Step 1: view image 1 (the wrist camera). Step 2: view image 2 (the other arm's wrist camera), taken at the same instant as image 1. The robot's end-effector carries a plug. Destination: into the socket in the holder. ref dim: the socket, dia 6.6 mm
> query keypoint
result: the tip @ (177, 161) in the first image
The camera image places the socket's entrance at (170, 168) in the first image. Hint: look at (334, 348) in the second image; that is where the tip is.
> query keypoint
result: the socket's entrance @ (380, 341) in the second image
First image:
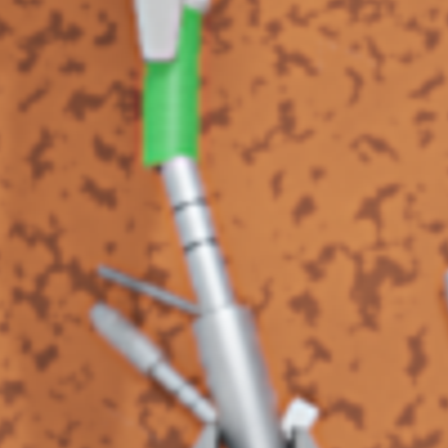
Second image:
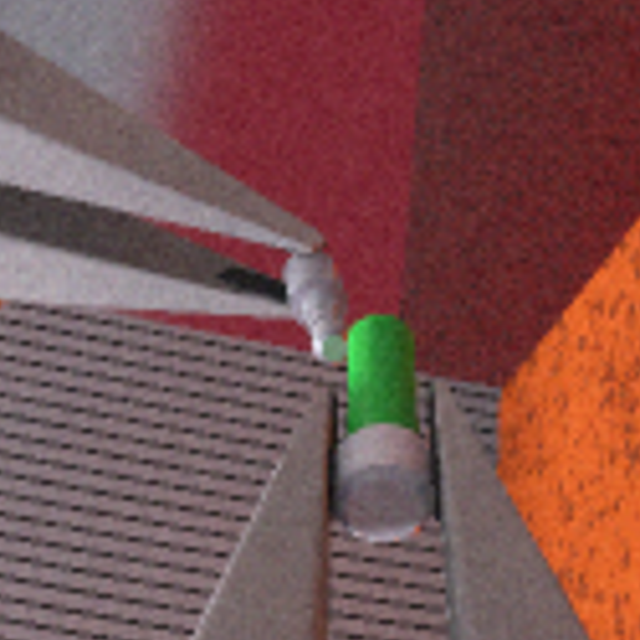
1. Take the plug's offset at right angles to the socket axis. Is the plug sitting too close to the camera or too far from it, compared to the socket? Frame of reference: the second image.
Too far
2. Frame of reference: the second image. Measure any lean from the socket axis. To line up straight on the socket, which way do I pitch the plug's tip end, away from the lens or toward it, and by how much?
Away from the lens, 16°
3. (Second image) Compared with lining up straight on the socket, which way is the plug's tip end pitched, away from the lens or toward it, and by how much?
Toward the lens, 16°
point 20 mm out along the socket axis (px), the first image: (169, 274)
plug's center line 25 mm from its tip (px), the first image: (213, 290)
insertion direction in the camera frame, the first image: [0.00, -0.99, 0.11]
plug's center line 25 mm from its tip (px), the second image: (321, 310)
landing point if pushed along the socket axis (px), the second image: (334, 351)
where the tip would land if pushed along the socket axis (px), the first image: (177, 157)
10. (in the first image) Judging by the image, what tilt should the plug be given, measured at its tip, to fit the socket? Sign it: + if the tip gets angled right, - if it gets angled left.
15°
